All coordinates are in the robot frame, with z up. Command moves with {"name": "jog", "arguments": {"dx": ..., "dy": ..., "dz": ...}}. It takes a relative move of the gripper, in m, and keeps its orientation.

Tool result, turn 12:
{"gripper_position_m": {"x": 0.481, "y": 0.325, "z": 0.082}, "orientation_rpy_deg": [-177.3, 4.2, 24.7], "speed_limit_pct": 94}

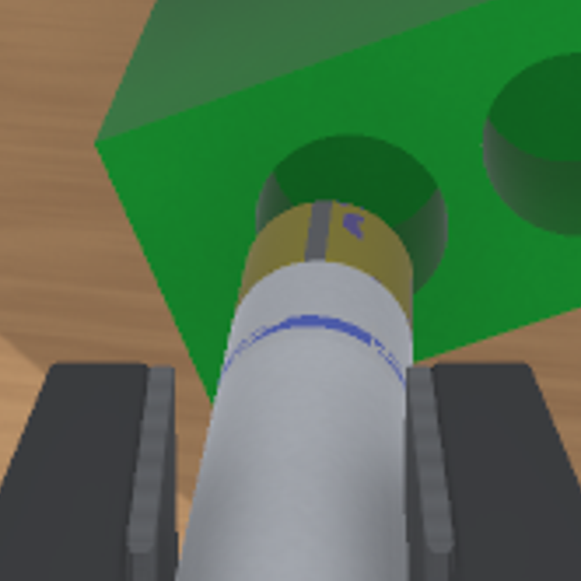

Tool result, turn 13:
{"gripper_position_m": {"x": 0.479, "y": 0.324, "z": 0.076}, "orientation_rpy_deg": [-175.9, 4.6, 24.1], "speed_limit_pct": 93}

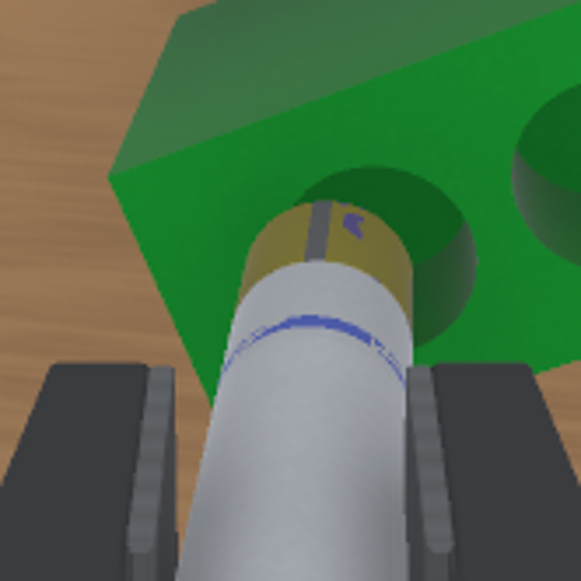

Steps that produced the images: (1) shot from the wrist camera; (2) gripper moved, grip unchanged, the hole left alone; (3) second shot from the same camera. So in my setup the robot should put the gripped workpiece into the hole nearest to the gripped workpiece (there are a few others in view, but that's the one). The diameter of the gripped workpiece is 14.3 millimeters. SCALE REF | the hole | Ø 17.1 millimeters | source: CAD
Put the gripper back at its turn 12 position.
{"name": "jog", "arguments": {"dx": 0.002, "dy": 0.001, "dz": 0.006}}
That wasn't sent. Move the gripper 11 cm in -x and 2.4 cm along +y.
{"name": "jog", "arguments": {"dx": -0.110, "dy": 0.024, "dz": 0.000}}
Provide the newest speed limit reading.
93%
